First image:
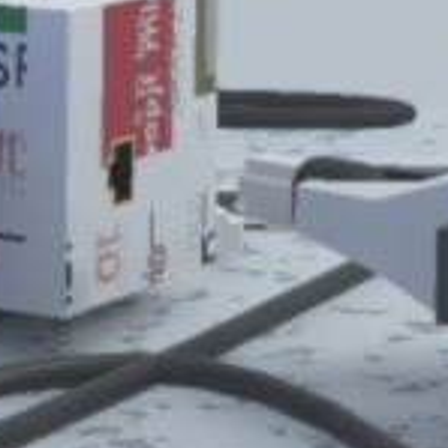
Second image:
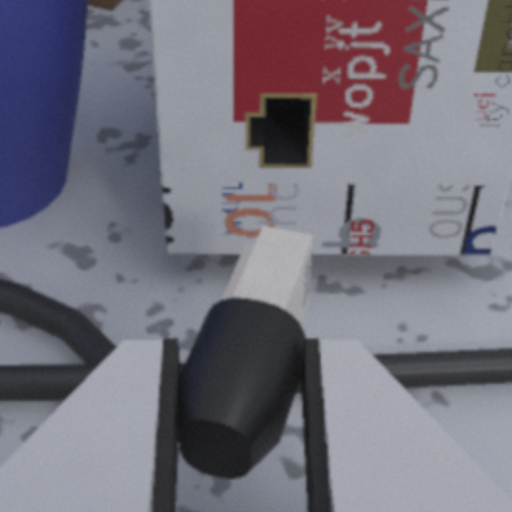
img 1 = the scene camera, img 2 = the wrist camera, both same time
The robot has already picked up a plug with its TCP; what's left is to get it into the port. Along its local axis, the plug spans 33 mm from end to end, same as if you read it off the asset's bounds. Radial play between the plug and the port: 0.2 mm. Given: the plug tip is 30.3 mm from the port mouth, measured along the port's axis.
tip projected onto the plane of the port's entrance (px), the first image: x=120, y=169
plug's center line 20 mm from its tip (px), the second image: x=245, y=370
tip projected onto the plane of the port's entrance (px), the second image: x=280, y=128
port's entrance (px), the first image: x=123, y=171
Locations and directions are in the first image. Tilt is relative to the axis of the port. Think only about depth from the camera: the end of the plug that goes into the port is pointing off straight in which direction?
Away from the camera
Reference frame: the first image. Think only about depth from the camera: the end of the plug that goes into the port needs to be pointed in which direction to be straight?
Toward the camera
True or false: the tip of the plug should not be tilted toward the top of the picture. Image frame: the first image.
True
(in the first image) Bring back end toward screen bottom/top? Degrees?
Toward screen top, 3°
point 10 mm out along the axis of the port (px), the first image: x=167, y=176
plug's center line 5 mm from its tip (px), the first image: x=275, y=188
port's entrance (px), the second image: x=286, y=132
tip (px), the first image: x=257, y=184
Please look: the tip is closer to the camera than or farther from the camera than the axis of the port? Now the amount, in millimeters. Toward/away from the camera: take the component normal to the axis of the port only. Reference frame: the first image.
1.1 mm closer
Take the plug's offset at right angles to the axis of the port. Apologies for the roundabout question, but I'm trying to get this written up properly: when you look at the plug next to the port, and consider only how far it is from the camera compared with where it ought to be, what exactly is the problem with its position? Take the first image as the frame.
It's too close to the camera
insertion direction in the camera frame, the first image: [-0.89, -0.03, 0.45]
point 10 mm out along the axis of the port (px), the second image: x=288, y=172
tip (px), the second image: x=286, y=263
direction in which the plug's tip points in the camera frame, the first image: [-0.74, -0.04, 0.68]
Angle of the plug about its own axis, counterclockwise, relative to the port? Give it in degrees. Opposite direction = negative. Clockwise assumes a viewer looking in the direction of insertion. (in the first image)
0
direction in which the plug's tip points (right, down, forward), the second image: [0.25, -0.73, 0.63]
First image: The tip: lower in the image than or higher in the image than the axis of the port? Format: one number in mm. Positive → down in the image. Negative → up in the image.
-0.4
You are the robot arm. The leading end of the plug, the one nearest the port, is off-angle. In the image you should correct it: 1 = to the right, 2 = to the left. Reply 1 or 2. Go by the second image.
2
